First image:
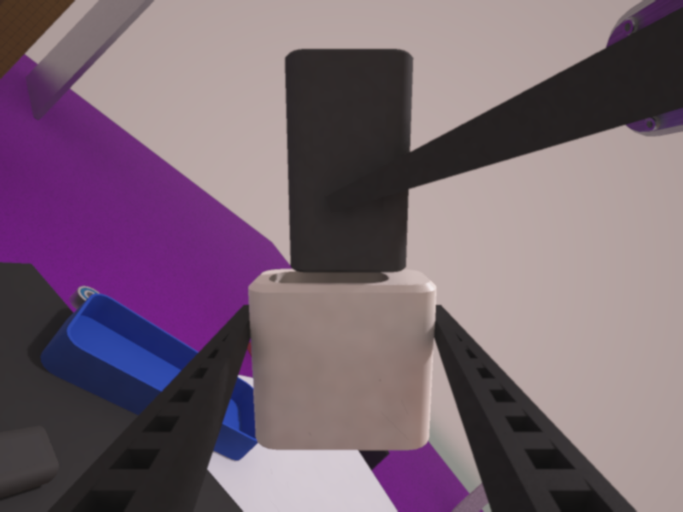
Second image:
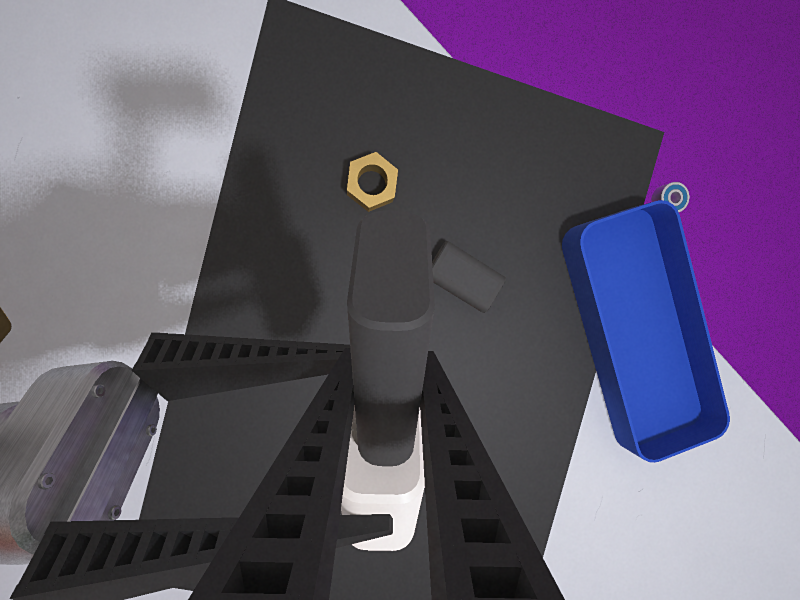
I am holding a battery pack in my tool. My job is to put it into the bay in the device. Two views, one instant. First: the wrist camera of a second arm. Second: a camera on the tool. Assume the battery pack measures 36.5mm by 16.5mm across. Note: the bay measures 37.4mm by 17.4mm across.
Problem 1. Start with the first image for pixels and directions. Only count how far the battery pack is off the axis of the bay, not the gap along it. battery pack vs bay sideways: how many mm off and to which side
6.0 mm, right

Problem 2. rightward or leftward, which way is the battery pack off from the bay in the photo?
rightward

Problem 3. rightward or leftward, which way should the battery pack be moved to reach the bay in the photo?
leftward

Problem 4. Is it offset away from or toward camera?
Away
